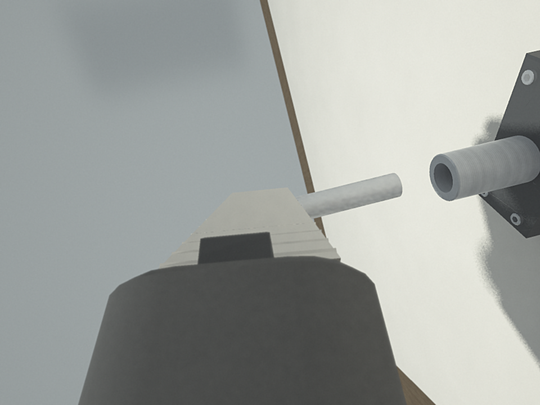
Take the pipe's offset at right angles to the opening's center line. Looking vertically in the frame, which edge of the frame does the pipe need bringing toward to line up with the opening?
The bottom edge
